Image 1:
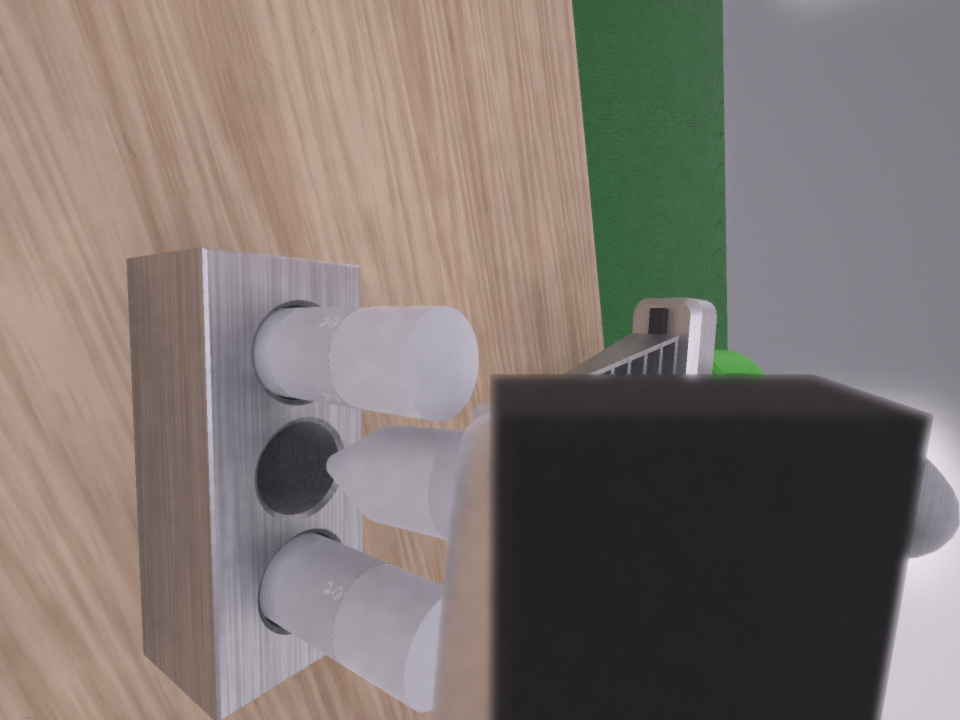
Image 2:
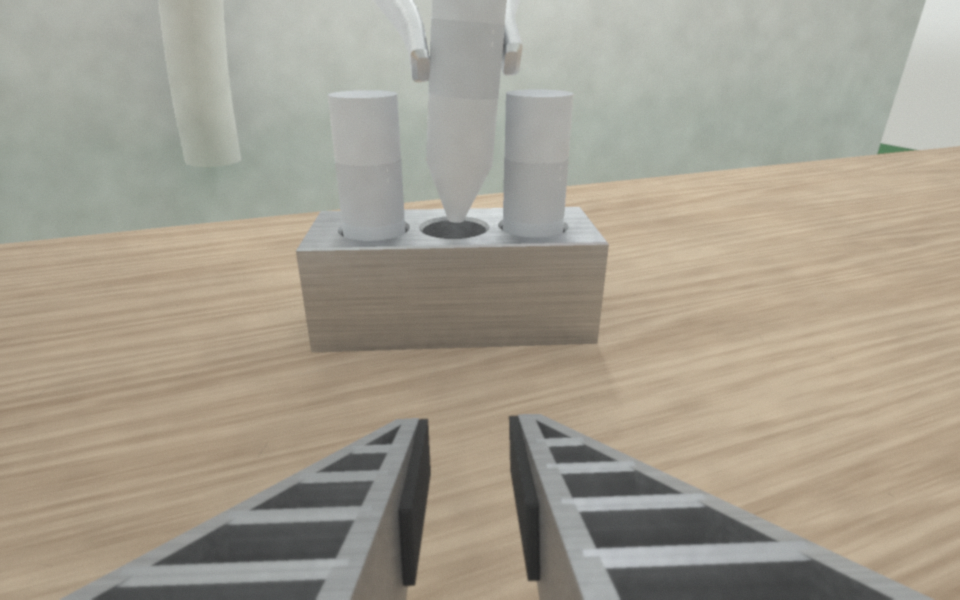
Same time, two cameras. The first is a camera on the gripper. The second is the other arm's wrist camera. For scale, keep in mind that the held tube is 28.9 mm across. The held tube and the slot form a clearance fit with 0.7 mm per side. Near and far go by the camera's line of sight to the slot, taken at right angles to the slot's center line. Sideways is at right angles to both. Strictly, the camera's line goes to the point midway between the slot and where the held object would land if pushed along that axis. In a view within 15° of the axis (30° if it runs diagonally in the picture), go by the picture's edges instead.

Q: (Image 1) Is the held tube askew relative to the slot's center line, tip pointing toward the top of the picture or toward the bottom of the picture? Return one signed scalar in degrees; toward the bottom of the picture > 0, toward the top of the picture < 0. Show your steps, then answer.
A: Tip at [335, 464]
30 mm back along its center line: [400, 474]
If it were straight, that would be at [400, 482]
The difference has a component of 7.1 px toward the top of the picture
At about 3.5 px/mm, that's 7.1 / 3.5 = 2.0 mm
Its back end leans asin(2.0 / 30) = 4° that way, so its tip points toward the bottom of the picture
Final answer: +4
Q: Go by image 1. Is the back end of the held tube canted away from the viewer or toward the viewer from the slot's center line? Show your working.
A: If it were straight, the held tube would be seen about 40° from end-on
It's seen about 39° from end-on
Its back end leans 40 - 39 = 1° toward the viewer, so its tip points away from the viewer
Final answer: Toward
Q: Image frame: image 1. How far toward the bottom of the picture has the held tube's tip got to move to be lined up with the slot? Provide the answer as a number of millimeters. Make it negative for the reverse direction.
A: +4.0
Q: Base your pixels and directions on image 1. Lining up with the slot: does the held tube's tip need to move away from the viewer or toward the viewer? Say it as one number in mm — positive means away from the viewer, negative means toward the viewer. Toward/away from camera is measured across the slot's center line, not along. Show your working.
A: Image 1: tip at [335, 464], slot at [303, 468]
Image 2: tip at [455, 220], slot at [454, 226]
Let g be the gap along the axis, d the offset away from image 1's camera, and s the offset downward in image 1
s ≈ -4.0 mm
In image 1 it looks 9.1 mm out along the axis: 0.61 g + 0.79 d + 0.01 s = 9.1
In image 2 it looks 3.1 mm out along the axis: 0.95 g - 0.3 d + 0.13 s = 3.1
Solving: g = 6.0 mm, d = 6.9 mm
Final answer: -6.9
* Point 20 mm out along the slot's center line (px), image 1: [343, 480]
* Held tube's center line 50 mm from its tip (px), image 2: [462, 105]
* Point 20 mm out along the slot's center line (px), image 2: [453, 185]
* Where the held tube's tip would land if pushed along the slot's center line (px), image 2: [456, 232]
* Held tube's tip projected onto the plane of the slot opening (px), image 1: [324, 461]
